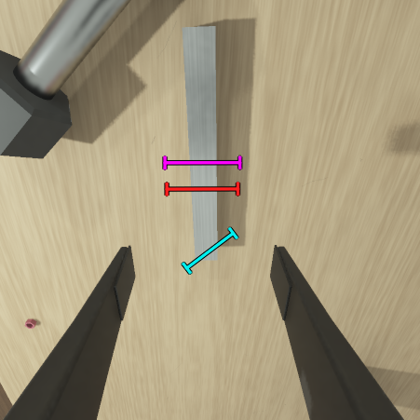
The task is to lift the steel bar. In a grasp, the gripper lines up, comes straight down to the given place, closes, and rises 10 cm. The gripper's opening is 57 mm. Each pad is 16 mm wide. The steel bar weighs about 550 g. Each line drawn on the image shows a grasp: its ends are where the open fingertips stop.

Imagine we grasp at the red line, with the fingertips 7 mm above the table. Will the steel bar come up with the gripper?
Yes
